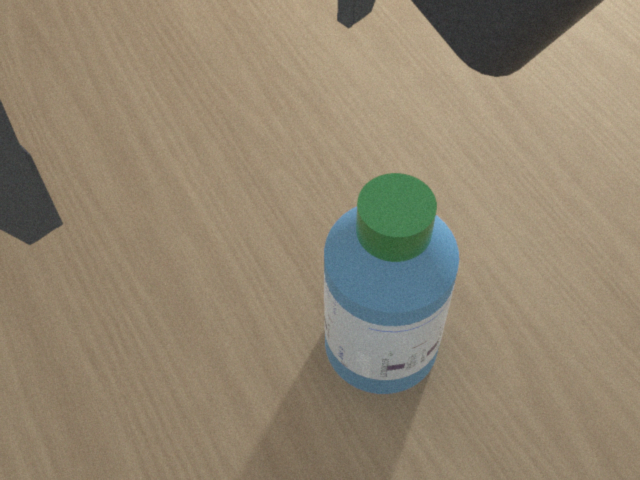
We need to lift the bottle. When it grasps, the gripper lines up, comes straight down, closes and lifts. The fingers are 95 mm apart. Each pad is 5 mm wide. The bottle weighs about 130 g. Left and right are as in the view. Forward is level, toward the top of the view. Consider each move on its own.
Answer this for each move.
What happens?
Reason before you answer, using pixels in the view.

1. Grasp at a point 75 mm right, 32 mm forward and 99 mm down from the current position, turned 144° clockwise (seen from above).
Open fingertips: (435, 339) and (457, 135)
Their height above the table: 80 mm
Way in: clear.
The fingers overlap it by 3 mm from their tips.
They only catch its edge, so the first finger pushes it aside.
Answer: A finger catches its edge, and pushes it aside.

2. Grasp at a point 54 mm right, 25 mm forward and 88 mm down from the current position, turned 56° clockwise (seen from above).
Open fingertips: (268, 207) and (526, 250)
Their height above the table: 91 mm
Way in: clear.
The fingers overlap it by 14 mm from their tips.
Width at the pads: 27 mm
Once gripped, the pads press on it head-on.
Weight: about 130 g
Center of mass: (387, 291), 0 mm horizontally from the middle of where it's gripped
The pads can hold that.
Answer: It's held firmly, and lifts cleanly.
